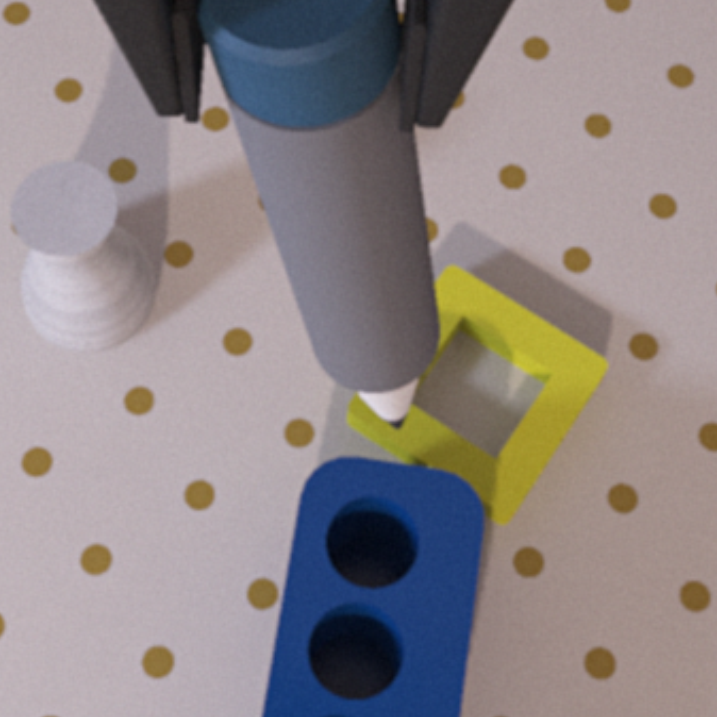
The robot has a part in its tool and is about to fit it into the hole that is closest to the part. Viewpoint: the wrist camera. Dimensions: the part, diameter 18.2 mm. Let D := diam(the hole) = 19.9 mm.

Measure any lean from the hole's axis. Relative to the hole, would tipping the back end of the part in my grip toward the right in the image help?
Yes

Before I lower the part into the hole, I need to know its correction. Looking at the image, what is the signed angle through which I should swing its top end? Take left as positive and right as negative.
-7°

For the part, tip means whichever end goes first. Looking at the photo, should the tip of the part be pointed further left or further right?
It should be pointed further left.

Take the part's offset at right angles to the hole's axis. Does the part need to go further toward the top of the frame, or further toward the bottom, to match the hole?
Further toward the top

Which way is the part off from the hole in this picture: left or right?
right

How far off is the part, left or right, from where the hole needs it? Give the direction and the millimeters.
1 mm right

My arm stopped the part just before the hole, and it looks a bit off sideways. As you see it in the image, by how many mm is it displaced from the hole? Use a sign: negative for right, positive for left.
-1 mm
